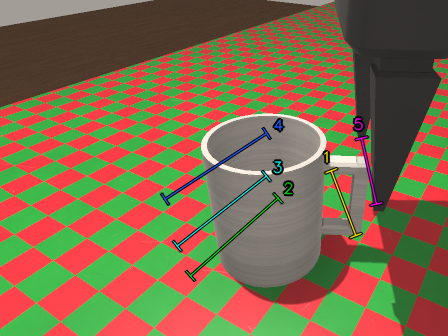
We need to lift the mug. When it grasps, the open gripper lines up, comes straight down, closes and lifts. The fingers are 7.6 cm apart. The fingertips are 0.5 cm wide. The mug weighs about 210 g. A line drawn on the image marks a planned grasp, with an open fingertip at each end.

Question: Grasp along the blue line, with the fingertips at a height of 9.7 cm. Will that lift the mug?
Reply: No
